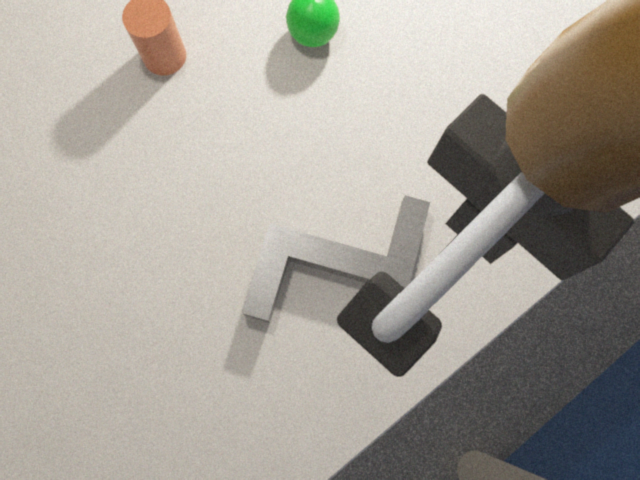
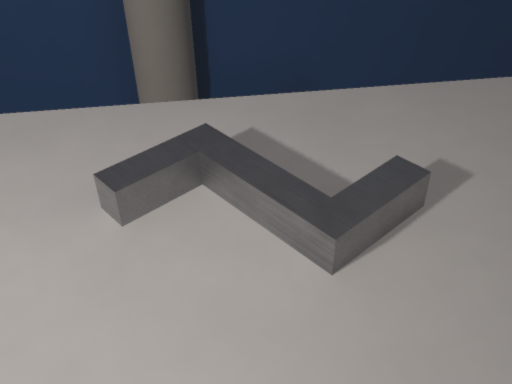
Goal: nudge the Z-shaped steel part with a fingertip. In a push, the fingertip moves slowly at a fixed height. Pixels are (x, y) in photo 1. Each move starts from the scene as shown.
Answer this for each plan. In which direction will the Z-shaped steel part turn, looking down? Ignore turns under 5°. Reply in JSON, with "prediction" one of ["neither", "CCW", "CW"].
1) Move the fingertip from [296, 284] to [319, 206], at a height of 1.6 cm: {"prediction": "CW"}
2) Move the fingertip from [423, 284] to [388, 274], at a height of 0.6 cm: {"prediction": "neither"}
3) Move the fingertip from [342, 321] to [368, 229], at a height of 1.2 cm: {"prediction": "CCW"}
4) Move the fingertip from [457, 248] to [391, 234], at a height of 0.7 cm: {"prediction": "CCW"}
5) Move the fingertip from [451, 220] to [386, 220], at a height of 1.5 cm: {"prediction": "CCW"}
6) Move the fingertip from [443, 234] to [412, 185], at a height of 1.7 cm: {"prediction": "CCW"}
